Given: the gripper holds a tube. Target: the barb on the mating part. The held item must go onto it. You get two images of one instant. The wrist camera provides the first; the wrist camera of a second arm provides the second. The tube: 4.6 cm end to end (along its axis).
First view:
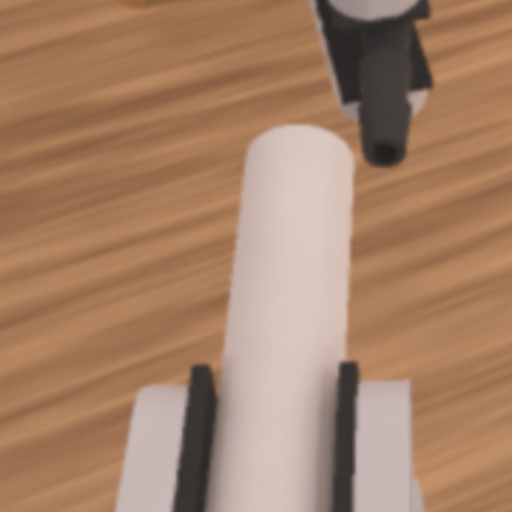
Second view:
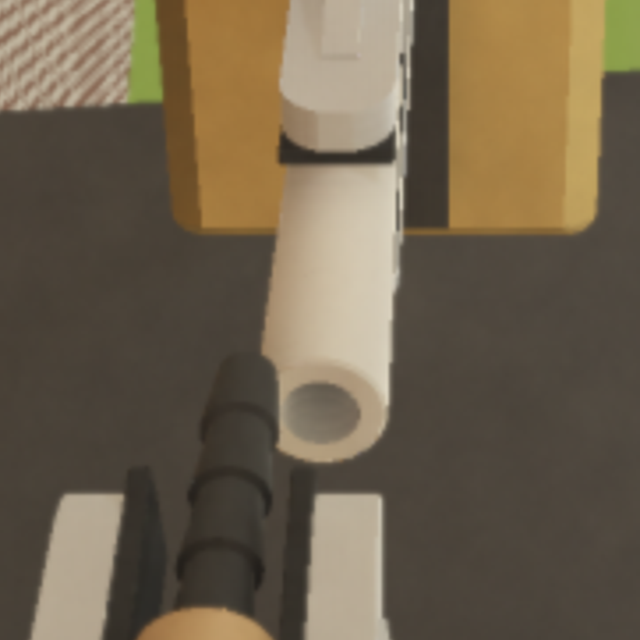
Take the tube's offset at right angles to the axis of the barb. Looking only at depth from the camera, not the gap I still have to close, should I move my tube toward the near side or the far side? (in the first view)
Toward the far side.
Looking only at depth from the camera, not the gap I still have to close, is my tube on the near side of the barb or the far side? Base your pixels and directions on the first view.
It's on the near side.
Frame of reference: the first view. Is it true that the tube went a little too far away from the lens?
No
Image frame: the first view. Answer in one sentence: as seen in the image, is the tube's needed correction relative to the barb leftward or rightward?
Its needed correction is rightward.
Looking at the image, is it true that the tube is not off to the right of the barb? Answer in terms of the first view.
Yes
